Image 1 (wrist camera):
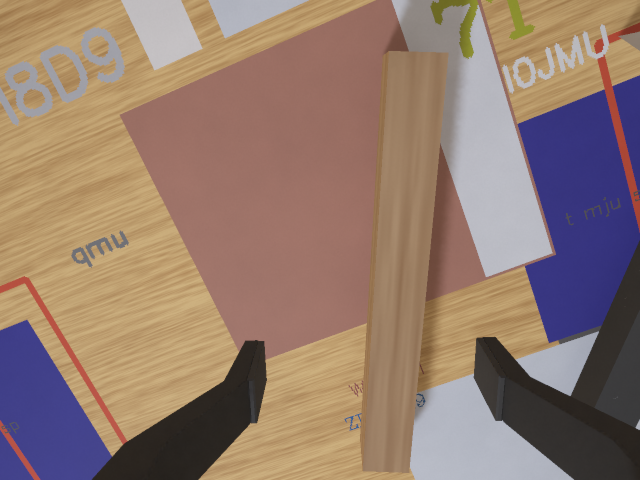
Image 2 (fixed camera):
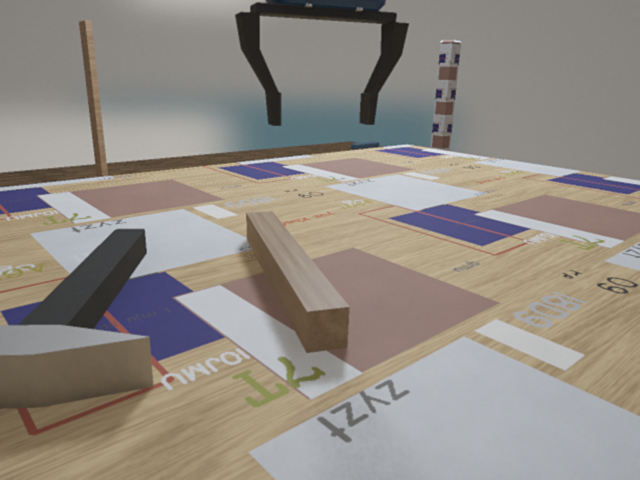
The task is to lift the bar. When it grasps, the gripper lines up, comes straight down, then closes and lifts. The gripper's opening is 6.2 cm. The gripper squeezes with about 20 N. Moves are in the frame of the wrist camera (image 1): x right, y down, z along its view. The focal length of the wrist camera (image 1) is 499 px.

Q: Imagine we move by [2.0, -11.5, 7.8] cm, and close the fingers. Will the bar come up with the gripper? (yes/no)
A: yes

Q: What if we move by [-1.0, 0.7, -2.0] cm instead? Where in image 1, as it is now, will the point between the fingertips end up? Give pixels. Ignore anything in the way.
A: [338, 403]

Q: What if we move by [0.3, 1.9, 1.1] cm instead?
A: [375, 411]
